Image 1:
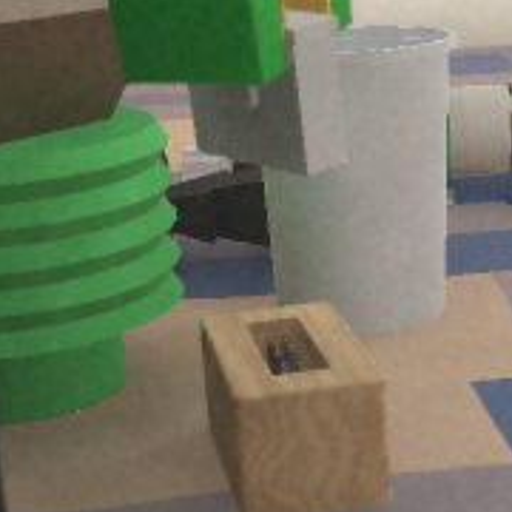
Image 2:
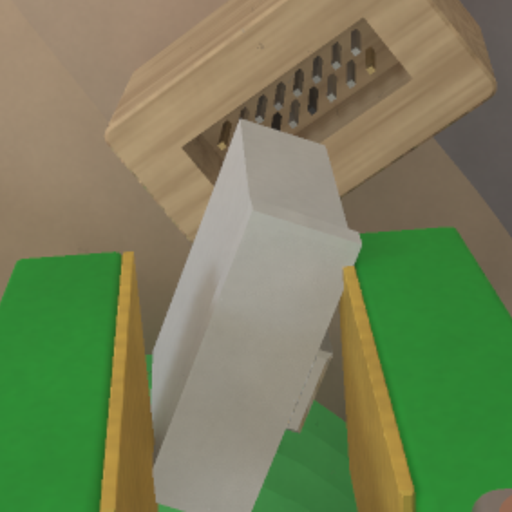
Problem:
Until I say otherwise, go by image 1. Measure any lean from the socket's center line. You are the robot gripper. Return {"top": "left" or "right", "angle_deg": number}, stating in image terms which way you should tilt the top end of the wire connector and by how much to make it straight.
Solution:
{"top": "right", "angle_deg": 3}
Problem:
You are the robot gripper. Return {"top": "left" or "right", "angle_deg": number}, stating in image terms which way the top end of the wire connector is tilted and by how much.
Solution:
{"top": "left", "angle_deg": 3}
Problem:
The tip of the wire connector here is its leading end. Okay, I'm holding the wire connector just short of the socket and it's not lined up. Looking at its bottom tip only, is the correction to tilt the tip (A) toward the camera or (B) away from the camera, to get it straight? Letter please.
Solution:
A
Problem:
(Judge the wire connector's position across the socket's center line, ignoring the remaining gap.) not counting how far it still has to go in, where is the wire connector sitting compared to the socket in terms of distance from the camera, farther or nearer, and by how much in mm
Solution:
farther, 4.5 mm
